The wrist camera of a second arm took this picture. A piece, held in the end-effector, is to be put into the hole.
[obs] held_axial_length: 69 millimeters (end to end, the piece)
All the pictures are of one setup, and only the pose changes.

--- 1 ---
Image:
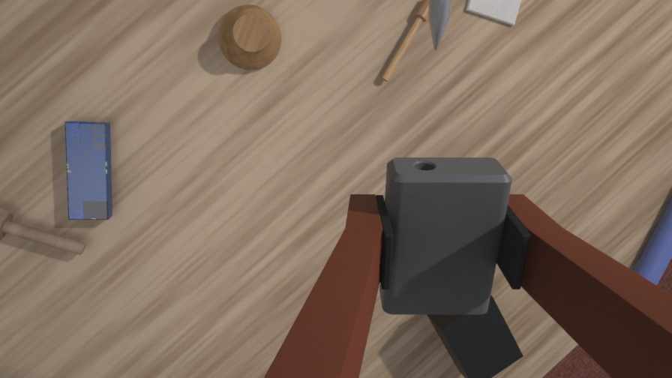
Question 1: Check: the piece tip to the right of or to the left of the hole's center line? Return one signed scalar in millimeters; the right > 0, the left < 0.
0.0
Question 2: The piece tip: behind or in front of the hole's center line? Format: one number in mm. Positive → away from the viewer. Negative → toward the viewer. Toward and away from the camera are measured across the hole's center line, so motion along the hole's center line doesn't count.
0.0
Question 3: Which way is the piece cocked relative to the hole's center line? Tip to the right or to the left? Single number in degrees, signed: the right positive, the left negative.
0
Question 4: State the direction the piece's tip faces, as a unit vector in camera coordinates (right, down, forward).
[0.00, 0.89, 0.45]

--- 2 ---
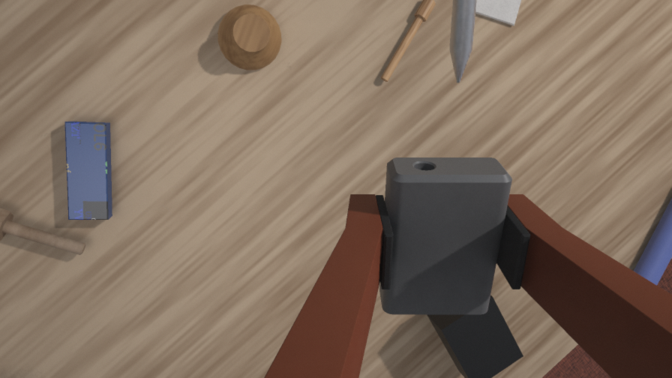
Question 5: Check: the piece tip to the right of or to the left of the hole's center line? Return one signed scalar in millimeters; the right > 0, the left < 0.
5.4
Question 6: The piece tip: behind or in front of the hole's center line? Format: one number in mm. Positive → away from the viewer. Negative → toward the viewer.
-4.4
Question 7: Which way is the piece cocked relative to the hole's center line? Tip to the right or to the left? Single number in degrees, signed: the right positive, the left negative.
2
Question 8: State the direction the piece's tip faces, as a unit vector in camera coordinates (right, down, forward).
[0.02, 0.92, 0.38]
